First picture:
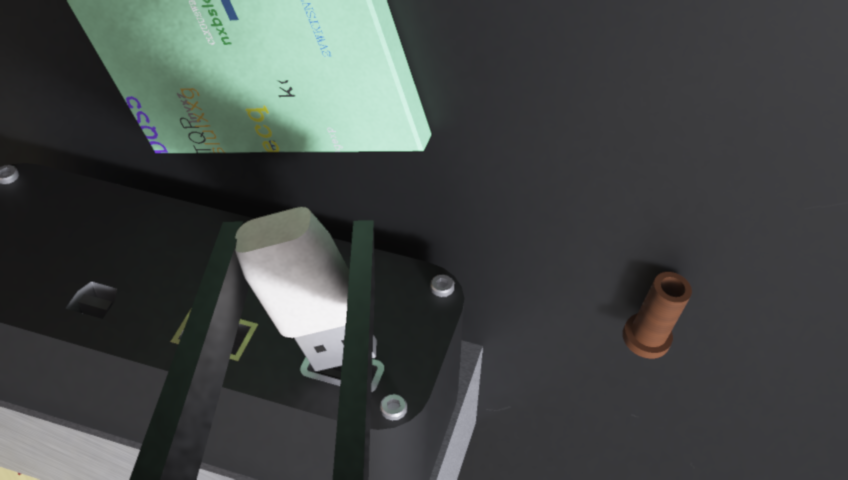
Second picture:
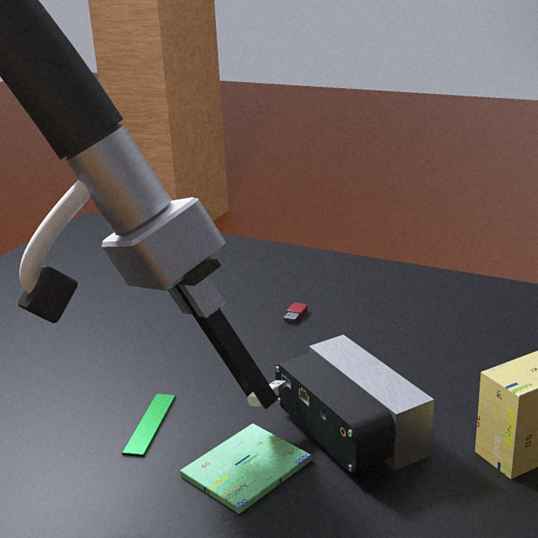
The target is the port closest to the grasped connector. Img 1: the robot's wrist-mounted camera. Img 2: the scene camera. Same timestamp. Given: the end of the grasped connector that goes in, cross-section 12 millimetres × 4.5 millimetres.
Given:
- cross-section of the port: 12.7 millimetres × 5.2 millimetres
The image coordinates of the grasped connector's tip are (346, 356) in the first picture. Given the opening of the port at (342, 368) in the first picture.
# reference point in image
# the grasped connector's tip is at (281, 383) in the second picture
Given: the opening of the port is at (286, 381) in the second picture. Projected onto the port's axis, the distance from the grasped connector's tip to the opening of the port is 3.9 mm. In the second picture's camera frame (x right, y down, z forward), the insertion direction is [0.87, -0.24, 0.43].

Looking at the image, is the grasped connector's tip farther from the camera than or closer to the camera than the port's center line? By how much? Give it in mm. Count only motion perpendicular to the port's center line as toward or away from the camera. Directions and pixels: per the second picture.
Farther, 0.9 mm

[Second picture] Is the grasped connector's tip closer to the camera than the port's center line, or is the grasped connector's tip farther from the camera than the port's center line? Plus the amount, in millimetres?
Farther, 0.9 mm

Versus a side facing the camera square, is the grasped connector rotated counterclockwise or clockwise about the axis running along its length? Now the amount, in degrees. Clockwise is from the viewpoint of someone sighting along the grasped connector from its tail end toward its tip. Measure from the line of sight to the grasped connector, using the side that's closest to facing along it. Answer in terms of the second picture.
Hard to tell from this view: somewhere between 43° clockwise and 12° clockwise. A closer look or another angle would help.

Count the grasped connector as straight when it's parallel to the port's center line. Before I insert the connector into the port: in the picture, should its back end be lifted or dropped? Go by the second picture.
Lifted

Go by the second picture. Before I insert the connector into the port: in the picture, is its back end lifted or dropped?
Dropped

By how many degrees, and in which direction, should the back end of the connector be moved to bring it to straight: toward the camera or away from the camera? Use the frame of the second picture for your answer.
17°, away from the camera

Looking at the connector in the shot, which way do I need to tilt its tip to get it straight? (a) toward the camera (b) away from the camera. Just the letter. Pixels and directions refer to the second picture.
a

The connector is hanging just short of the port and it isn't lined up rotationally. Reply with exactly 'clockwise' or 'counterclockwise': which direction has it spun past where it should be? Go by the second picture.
counterclockwise

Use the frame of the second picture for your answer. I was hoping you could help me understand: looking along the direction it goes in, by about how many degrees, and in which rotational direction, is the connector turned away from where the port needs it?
19° counterclockwise

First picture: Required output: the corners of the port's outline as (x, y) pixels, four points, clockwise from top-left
(316, 349), (378, 366), (369, 388), (305, 370)

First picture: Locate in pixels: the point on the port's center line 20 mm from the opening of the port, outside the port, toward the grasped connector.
(336, 302)

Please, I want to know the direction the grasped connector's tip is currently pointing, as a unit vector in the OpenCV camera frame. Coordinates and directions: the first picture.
[0.32, 0.70, 0.64]

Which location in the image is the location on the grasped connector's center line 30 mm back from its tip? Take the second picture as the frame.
(256, 399)

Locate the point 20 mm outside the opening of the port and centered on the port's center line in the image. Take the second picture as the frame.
(264, 389)

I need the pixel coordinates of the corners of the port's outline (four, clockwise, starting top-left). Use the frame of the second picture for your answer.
(282, 375), (290, 382), (290, 388), (282, 380)

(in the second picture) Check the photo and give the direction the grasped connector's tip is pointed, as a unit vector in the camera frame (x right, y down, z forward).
[0.65, -0.33, 0.68]

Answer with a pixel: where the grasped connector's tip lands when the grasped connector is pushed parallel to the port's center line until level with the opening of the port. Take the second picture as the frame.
(285, 381)

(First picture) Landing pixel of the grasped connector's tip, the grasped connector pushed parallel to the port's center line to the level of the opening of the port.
(347, 367)

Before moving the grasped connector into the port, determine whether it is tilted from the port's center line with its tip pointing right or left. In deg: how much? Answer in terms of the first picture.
Right, 18°

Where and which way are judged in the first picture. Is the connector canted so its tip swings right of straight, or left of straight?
Right

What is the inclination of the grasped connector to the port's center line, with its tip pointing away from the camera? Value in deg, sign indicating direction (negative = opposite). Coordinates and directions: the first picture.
-8

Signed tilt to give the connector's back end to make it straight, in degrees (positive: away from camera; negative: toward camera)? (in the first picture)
-8°
